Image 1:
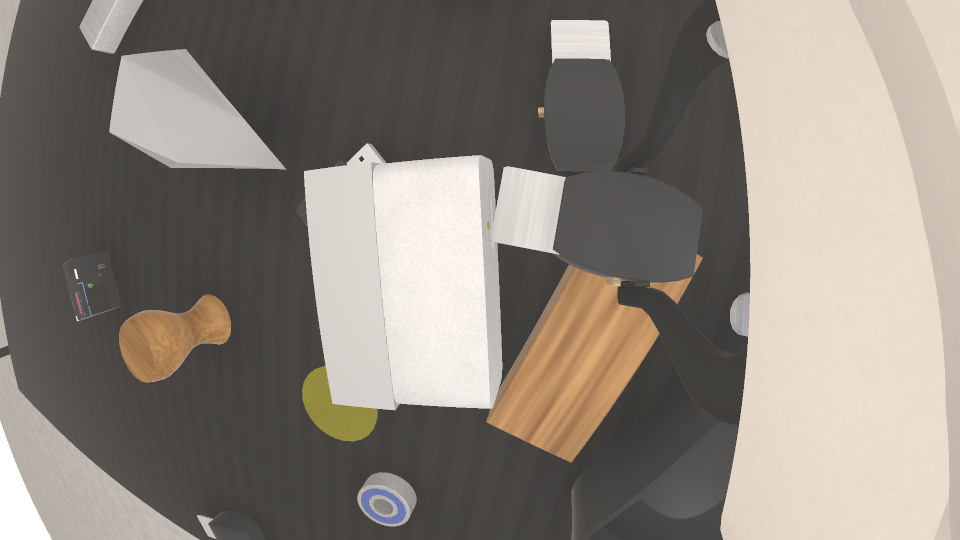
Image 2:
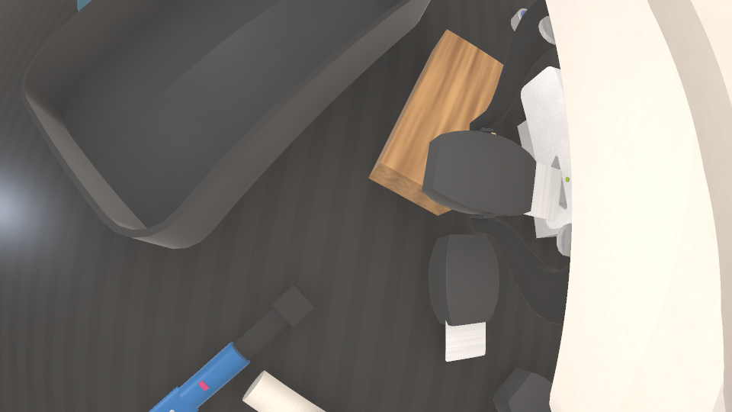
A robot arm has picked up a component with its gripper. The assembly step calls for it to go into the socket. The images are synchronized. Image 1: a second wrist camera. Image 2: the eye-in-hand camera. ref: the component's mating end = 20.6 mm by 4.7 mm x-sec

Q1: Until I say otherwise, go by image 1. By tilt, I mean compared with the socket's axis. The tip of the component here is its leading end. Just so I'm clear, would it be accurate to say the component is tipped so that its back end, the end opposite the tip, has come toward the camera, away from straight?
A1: No
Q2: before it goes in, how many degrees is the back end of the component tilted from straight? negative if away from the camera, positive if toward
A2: -5.2°
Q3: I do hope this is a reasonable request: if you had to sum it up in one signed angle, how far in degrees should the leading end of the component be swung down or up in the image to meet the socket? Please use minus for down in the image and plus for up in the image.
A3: -12.6°
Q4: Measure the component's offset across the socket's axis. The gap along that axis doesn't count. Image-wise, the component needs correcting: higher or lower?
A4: Lower
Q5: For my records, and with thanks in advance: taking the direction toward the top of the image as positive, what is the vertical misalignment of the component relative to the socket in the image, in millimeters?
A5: +5.2 mm
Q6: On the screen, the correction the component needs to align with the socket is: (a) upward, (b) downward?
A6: (b) downward
